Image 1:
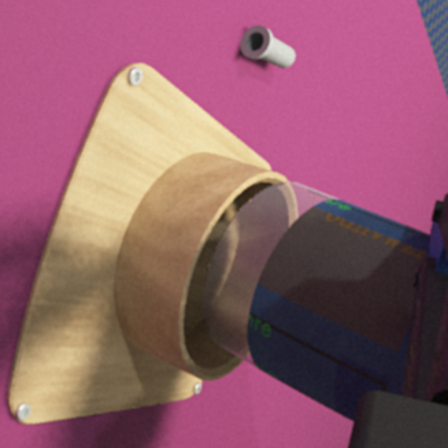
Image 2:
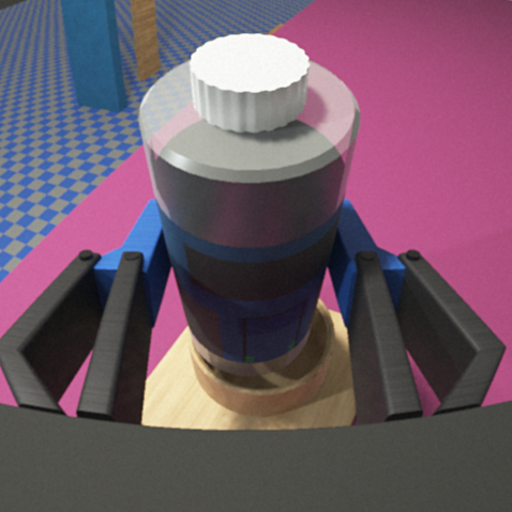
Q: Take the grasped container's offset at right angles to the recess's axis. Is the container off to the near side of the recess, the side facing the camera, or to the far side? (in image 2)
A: far

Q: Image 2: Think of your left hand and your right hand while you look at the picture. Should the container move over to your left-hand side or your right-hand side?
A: It should move over to the right-hand side.

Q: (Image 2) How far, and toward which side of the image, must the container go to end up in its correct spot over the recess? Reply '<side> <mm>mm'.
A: right 6.2mm

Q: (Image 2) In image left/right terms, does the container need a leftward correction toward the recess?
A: No

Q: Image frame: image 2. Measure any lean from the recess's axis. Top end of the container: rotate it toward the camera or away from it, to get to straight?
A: Away
